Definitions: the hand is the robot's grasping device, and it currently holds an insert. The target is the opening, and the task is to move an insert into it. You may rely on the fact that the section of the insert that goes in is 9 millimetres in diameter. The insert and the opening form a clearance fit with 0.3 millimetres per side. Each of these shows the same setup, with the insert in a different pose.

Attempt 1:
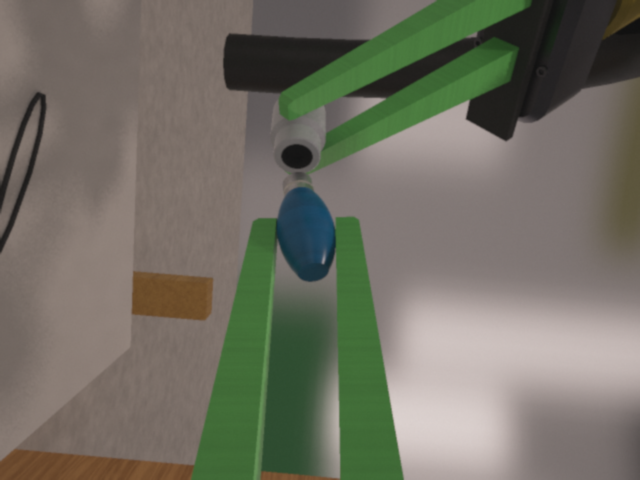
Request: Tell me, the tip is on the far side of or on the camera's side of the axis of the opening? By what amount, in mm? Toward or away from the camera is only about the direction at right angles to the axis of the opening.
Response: far side, 4 mm

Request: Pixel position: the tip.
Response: (297, 182)

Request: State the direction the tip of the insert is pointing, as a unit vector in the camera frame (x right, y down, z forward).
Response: [-0.15, -0.76, 0.63]

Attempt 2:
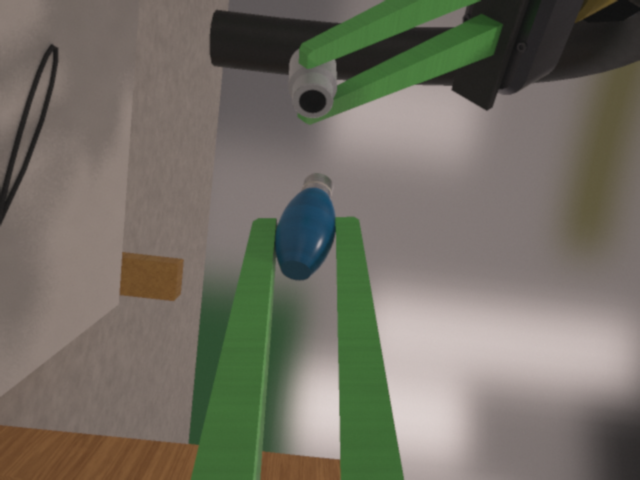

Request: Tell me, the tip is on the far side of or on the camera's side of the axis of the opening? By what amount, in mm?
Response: far side, 2 mm

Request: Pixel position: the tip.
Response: (318, 184)

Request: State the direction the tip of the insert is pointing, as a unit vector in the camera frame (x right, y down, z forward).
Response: [0.18, -0.73, 0.66]

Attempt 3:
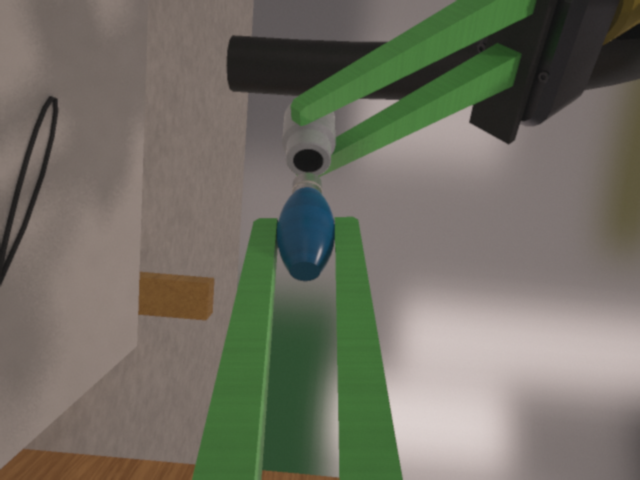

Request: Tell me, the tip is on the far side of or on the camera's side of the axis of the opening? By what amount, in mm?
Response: 0 mm

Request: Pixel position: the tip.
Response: (307, 183)

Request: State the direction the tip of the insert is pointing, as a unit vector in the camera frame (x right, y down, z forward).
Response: [0.01, -0.74, 0.67]

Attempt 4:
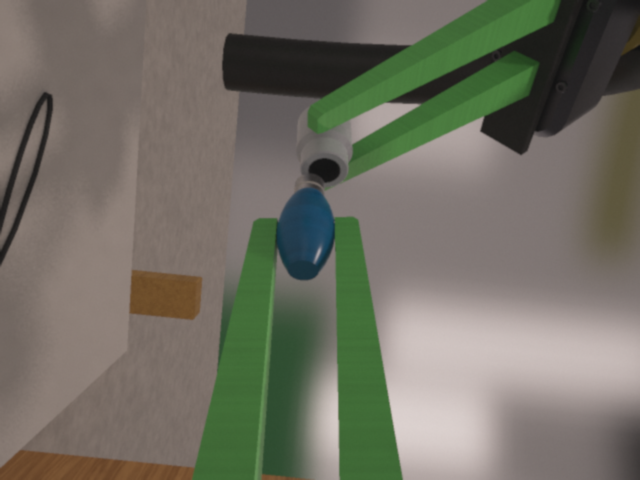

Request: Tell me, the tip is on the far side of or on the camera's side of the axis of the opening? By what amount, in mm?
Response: far side, 4 mm

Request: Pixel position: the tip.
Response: (309, 184)

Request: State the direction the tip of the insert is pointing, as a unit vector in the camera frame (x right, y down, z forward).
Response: [0.04, -0.73, 0.68]

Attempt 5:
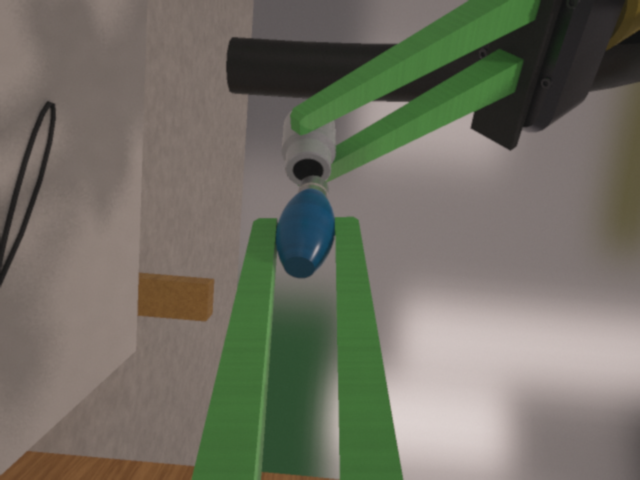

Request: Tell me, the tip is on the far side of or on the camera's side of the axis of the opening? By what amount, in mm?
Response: far side, 1 mm

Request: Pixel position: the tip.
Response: (314, 187)

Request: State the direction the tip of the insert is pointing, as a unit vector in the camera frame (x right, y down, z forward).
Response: [0.11, -0.68, 0.72]

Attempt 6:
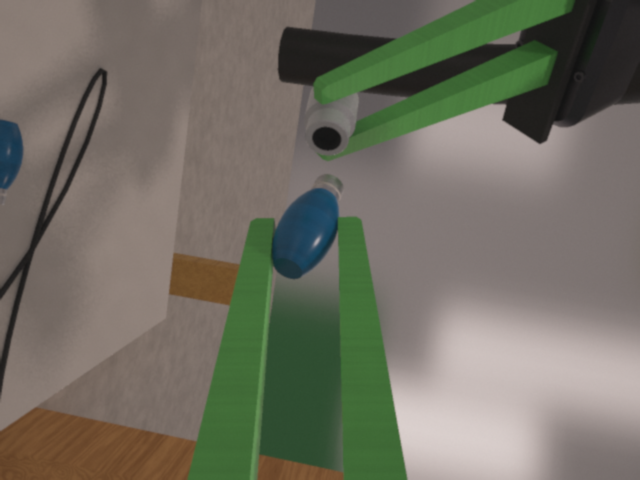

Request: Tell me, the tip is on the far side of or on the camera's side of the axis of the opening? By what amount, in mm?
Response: far side, 1 mm

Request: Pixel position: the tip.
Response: (330, 185)

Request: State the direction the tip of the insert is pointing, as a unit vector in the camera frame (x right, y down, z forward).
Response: [0.34, -0.71, 0.62]

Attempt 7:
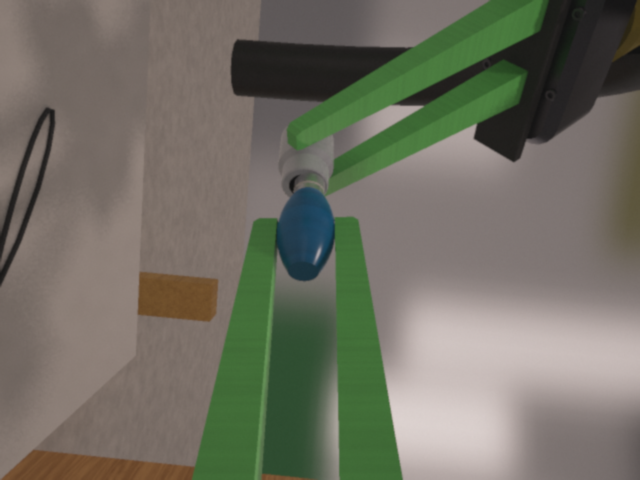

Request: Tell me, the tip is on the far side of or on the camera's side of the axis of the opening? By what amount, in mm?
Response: camera's side, 1 mm

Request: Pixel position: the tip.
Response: (309, 183)

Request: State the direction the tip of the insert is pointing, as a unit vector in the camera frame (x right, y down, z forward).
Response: [0.04, -0.74, 0.67]

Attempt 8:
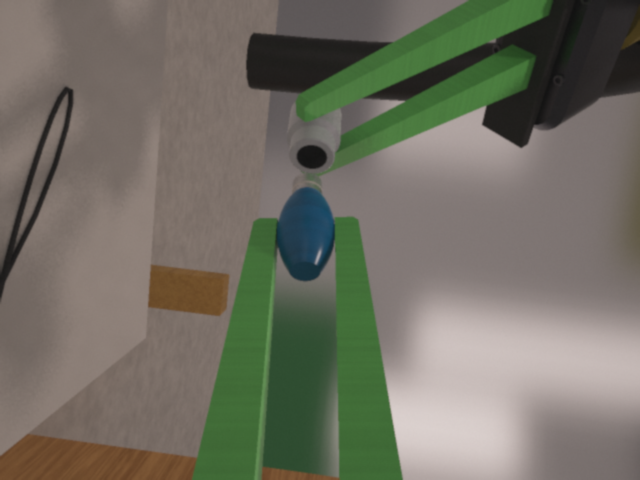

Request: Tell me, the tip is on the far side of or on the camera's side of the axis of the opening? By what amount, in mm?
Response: far side, 1 mm

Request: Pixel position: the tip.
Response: (307, 183)

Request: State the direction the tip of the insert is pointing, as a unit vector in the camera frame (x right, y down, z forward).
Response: [0.01, -0.74, 0.67]
